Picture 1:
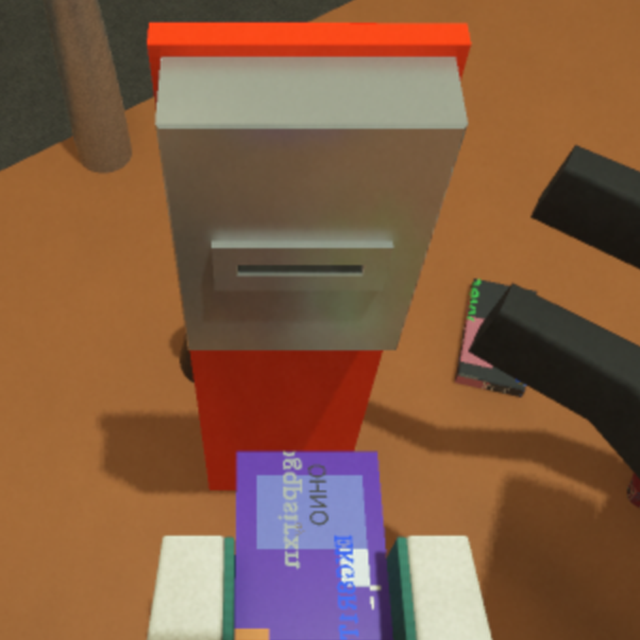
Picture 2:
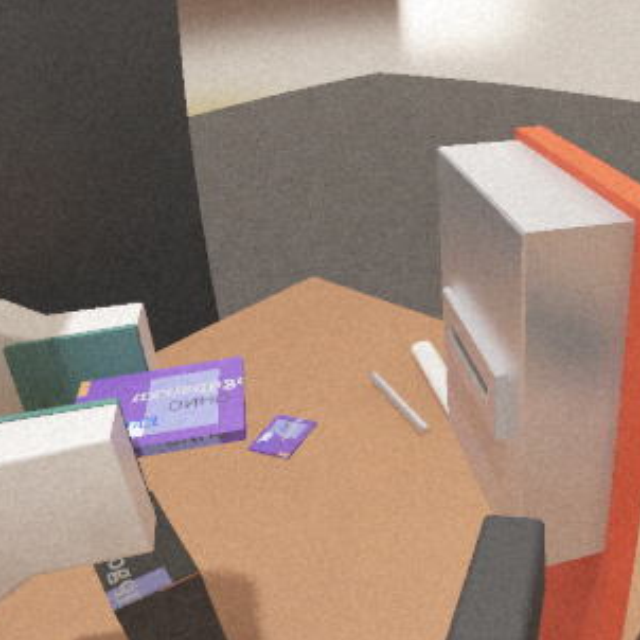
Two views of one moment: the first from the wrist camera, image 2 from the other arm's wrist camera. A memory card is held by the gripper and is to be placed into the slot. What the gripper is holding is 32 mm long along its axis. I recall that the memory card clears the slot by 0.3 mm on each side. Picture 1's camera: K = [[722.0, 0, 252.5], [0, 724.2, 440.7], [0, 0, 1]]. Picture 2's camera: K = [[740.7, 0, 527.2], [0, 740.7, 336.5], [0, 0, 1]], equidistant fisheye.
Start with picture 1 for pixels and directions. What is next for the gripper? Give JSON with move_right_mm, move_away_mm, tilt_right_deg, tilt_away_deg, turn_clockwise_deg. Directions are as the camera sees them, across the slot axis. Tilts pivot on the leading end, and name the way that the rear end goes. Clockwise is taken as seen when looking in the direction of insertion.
{"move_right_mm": 0.1, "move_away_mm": -0.1, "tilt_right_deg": 0, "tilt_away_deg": 0, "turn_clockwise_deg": 0}
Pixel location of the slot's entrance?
(300, 270)
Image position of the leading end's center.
(306, 453)
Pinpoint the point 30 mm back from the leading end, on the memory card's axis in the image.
(313, 630)
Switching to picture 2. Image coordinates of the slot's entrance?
(466, 358)
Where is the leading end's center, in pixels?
(244, 394)
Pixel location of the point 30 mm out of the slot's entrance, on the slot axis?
(300, 385)
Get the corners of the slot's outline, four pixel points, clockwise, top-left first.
(449, 321), (486, 386), (486, 400), (449, 333)
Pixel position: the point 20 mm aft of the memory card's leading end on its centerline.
(134, 412)
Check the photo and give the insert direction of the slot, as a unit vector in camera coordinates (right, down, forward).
[0.94, -0.15, 0.30]
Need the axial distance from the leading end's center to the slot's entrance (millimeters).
39.9 mm
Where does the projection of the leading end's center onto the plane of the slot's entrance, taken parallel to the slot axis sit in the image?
(466, 358)
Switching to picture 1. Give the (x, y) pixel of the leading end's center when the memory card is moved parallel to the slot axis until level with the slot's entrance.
(300, 270)
